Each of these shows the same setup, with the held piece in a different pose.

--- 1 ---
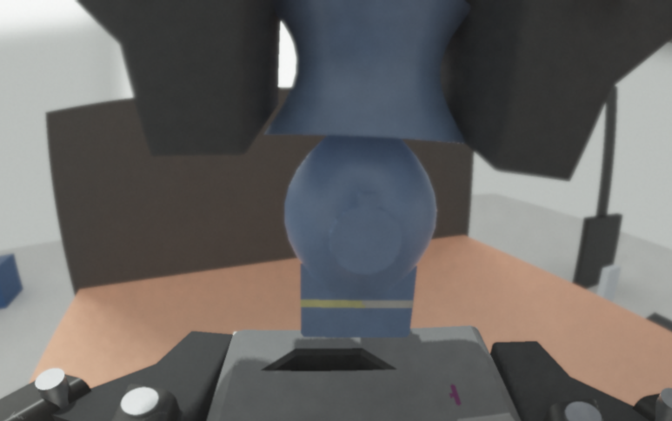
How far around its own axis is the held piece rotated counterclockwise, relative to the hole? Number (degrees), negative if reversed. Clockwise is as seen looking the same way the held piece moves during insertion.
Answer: 1
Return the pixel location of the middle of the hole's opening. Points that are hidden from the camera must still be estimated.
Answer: (328, 359)
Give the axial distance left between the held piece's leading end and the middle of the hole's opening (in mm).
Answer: 4

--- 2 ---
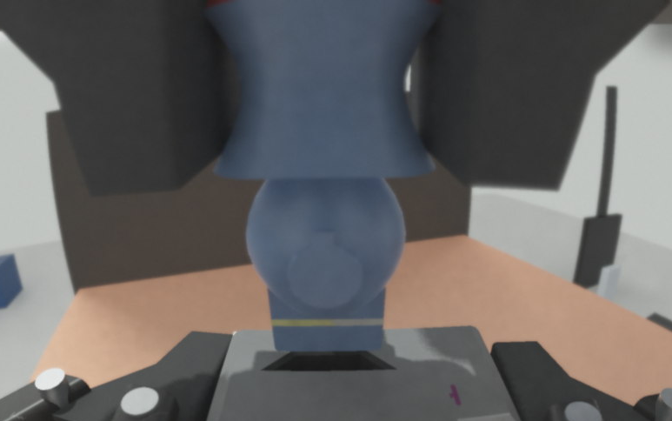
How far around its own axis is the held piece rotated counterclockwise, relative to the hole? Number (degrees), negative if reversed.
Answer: 0
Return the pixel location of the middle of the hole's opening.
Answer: (328, 359)
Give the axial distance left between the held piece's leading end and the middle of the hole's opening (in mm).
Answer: 2

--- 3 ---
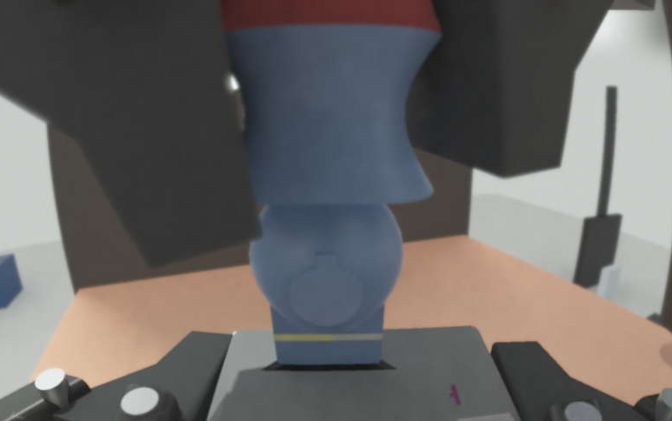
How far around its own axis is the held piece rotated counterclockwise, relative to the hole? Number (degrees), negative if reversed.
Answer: 0
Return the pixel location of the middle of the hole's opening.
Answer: (328, 359)
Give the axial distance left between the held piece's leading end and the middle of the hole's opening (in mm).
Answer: 0
